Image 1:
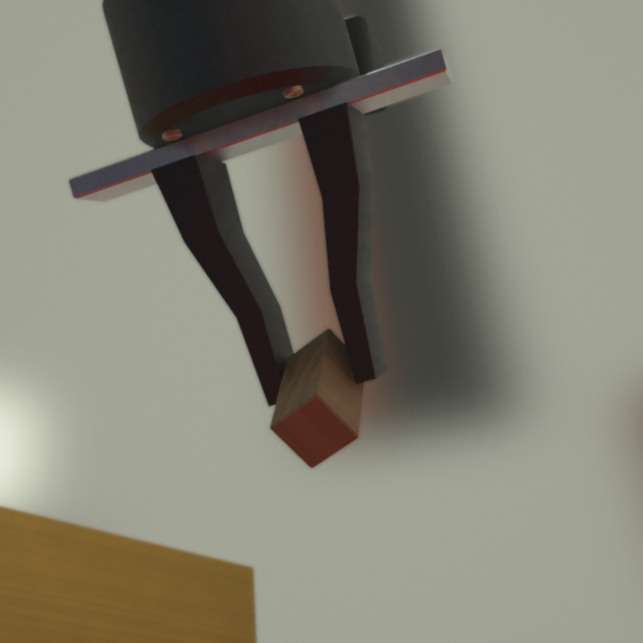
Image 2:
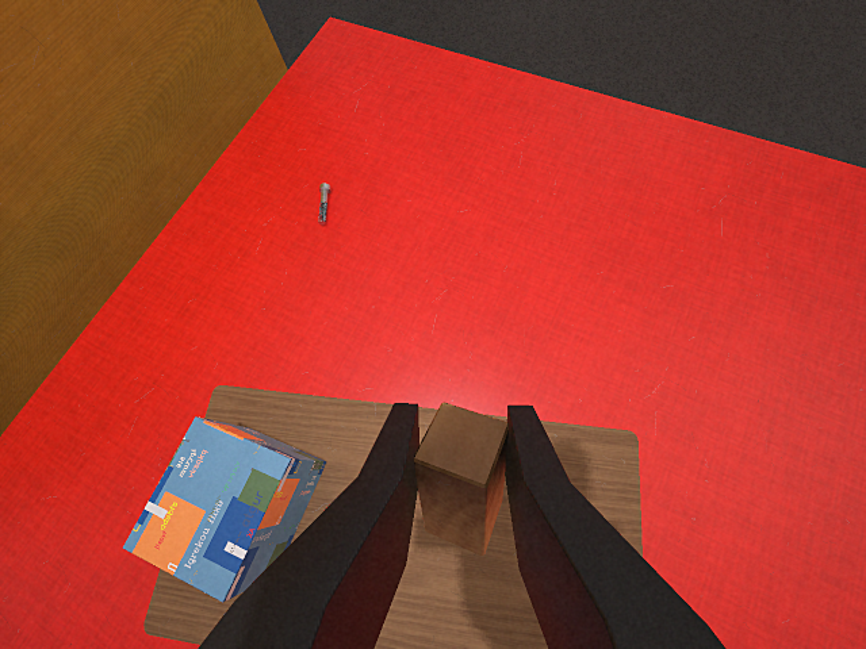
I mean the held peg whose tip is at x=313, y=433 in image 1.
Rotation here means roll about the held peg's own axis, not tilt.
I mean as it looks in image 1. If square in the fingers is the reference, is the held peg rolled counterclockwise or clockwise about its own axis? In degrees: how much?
Counterclockwise, 21 deg
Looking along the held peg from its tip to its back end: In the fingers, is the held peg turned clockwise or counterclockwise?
Counterclockwise
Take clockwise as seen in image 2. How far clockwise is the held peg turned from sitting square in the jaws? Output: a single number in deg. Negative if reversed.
+21
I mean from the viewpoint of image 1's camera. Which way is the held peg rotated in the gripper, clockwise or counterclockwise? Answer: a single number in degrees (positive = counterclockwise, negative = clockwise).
+21
